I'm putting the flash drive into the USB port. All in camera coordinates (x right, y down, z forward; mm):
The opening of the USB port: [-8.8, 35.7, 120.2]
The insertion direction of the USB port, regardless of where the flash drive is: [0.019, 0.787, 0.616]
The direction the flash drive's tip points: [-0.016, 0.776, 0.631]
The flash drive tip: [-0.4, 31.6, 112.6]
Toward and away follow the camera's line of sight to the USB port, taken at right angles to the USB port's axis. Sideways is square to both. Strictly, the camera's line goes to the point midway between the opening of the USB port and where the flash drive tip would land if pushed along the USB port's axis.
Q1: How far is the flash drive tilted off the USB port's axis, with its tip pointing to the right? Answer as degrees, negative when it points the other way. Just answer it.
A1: -2
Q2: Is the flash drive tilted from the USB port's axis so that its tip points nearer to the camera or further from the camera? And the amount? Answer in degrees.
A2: 1 deg further
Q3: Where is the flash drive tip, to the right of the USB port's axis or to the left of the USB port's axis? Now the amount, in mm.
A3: 8.1 mm right
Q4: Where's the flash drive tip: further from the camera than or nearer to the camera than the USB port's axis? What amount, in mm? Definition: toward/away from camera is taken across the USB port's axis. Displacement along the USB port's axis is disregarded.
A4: 4.2 mm nearer
